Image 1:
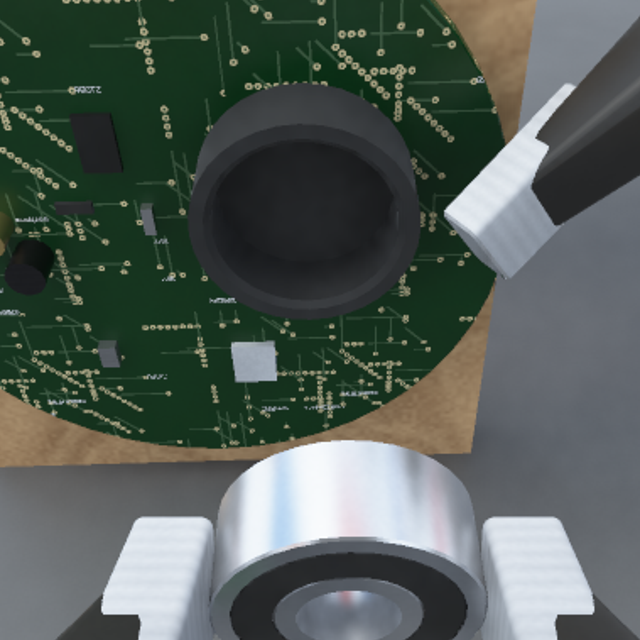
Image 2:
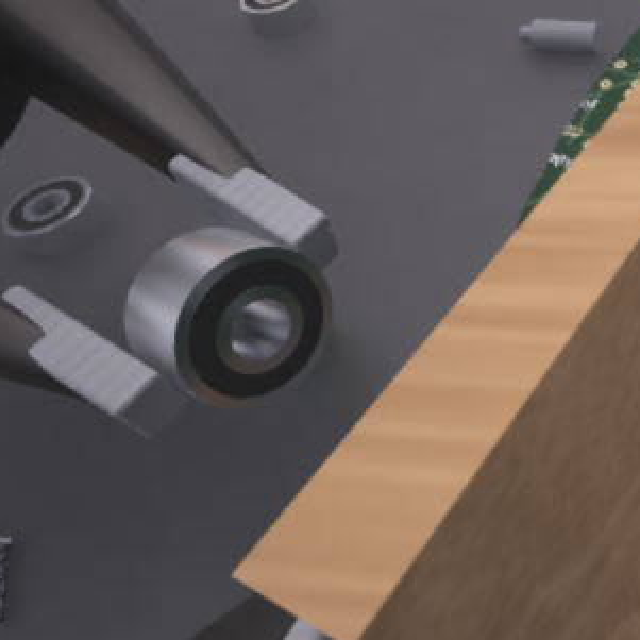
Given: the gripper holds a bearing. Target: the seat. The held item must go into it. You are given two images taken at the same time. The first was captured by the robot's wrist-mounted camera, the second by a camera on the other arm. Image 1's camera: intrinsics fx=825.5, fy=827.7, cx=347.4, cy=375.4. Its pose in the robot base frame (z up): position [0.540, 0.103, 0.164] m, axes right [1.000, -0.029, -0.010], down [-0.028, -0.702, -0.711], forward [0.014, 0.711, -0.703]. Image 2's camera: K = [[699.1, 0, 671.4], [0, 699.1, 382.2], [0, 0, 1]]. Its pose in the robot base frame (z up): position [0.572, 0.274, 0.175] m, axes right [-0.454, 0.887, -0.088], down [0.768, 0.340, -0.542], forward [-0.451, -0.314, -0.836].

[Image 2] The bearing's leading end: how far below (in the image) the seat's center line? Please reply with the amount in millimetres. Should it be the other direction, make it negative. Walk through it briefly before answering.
Leading end at [262, 330], seat at [527, 405]
Gap along the axis ≈ 57.3 mm
Pushed straight in, it lands at [516, 444]
Its miss has a component of 40.3 px toward the bottom of the picture
Scale that way ≈ 6.39 px/mm
Offset = 40.3 / 6.39 = 6.3 mm
So: 6.3

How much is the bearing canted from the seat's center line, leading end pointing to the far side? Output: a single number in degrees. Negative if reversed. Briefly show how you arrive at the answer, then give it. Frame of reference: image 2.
Leading end at [262, 330]
10 mm back along its center line: [224, 313]
If it were straight, that would be at [224, 313]
The difference has a component of 0.0 px to the far side
At about 4.79 px/mm, that's 0.0 / 4.79 = 0.0 mm
Its tail end leans asin(0.0 / 10) = 0° that way
So: 0

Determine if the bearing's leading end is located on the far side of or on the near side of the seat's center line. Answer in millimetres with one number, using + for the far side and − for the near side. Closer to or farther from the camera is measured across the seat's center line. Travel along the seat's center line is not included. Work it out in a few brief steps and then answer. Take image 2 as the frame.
Image 2: leading end at [262, 330], seat at [527, 405]
Image 1: leading end at [345, 523], seat at [305, 231]
Let g be the gap along the axis, d the offset away from image 2's camera, and s the offset downward in image 2
s ≈ 6.3 mm
In image 2 it looks 49.7 mm out along the axis: 0.88 g - 0.47 d + 0.02 s = 49.7
In image 1 it looks 35.6 mm out along the axis: 0.57 g + 0.79 d + 0.23 s = 35.6
Solving: g = 57.3 mm, d = 1.9 mm
So: 1.9
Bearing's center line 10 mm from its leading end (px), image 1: [348, 595]
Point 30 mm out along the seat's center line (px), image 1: [303, 351]
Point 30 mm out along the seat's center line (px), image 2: [383, 344]
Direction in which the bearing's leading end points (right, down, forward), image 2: [0.89, 0.34, -0.31]
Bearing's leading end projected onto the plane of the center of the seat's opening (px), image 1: [336, 249]
